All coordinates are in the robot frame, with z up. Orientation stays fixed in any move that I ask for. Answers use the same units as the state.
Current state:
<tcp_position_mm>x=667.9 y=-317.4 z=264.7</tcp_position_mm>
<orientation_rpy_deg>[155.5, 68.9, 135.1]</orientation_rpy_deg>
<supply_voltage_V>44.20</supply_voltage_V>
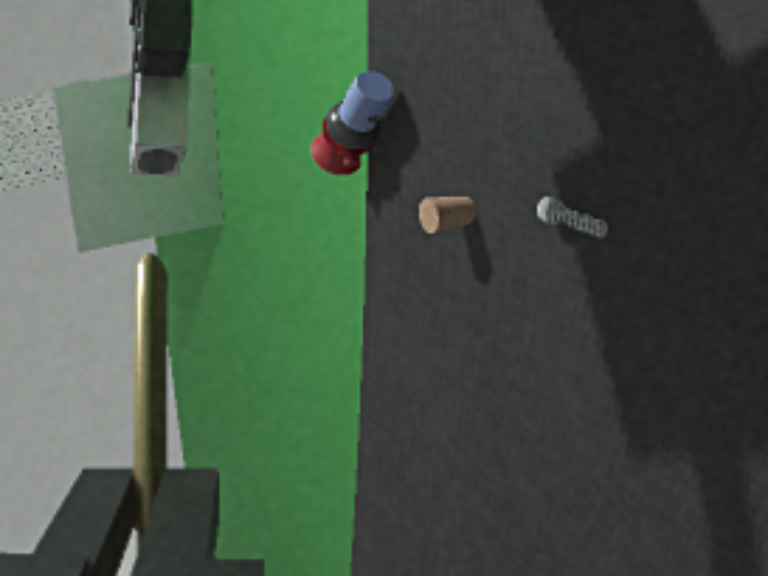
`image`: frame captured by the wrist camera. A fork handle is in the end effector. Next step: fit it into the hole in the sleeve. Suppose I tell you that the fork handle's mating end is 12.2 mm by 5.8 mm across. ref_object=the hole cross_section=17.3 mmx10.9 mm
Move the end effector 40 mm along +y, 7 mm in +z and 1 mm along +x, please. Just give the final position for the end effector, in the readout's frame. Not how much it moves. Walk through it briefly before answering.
Now at x=667.9 y=-317.4 z=264.7
Move by x=1.0 y=40.0 z=7.0
x: 667.9 + 1.0 = 668.9
y: -317.4 + 40.0 = -277.4
z: 264.7 + 7.0 = 271.7
Final answer: x=668.9 y=-277.4 z=271.7
